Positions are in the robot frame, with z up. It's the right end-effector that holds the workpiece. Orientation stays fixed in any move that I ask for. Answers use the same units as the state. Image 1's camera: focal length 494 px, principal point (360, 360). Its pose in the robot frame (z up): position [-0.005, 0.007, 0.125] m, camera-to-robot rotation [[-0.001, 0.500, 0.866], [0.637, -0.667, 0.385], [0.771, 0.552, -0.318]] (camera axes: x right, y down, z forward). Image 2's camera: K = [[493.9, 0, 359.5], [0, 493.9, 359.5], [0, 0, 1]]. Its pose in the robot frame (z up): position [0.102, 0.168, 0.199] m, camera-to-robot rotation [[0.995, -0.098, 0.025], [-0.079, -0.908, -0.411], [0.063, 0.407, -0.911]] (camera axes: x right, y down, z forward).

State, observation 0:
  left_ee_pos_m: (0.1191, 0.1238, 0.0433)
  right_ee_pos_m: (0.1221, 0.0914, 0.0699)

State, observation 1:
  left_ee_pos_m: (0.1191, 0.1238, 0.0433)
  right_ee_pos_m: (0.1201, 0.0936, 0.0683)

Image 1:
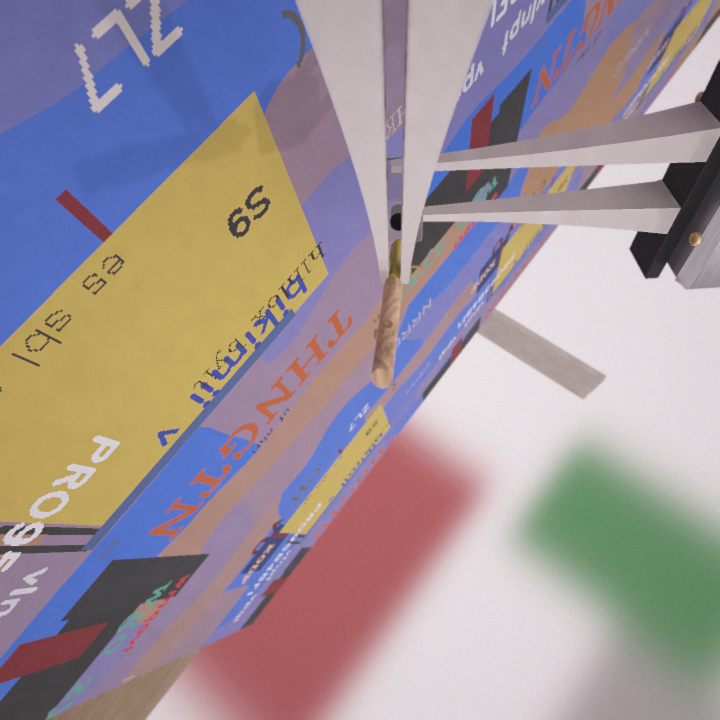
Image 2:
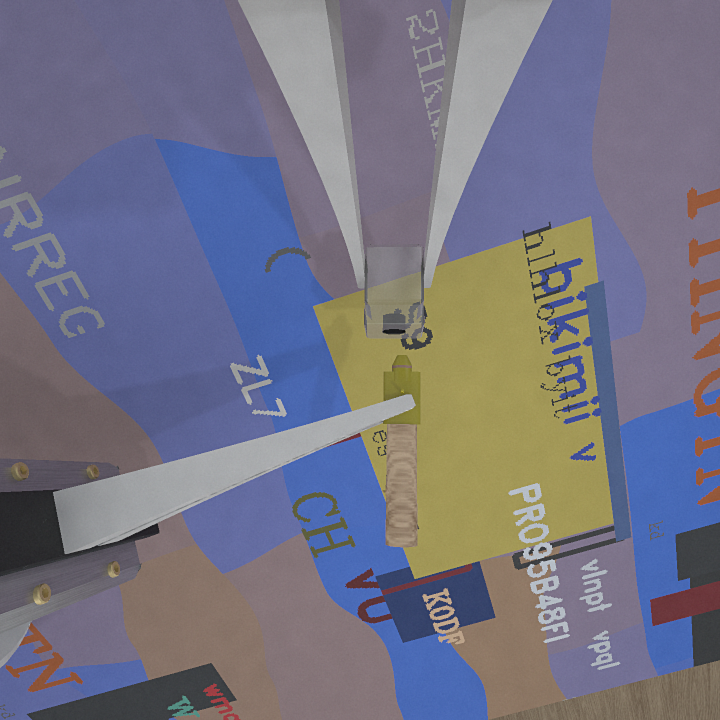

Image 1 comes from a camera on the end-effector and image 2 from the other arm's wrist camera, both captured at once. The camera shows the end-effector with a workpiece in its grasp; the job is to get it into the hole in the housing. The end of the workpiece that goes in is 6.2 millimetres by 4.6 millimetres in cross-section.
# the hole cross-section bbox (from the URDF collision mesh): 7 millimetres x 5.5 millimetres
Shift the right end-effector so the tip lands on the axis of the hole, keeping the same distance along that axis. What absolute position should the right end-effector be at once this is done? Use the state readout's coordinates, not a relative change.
(0.1176, 0.0938, 0.0680)
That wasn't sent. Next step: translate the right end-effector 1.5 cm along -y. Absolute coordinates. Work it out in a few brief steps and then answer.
Now at (0.1201, 0.0936, 0.0683)
Move by (0.0000, -0.0150, 0.0000)
x: 0.1201 + 0.0000 = 0.1201
y: 0.0936 - 0.0150 = 0.0786
z: 0.0683 + 0.0000 = 0.0683
So: (0.1201, 0.0786, 0.0683)
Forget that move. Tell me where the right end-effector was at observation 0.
(0.1221, 0.0914, 0.0699)
